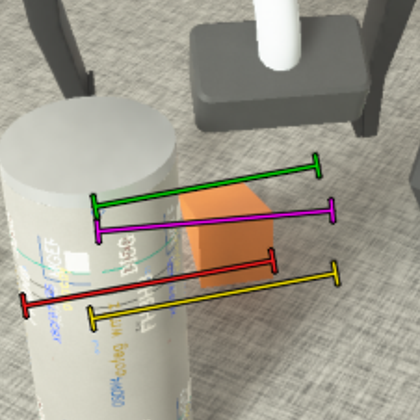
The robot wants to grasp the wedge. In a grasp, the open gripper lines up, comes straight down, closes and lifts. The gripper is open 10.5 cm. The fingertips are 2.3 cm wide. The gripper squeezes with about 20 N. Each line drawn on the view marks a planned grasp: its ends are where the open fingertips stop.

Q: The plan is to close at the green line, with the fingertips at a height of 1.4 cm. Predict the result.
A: It slips out as the fingers close.
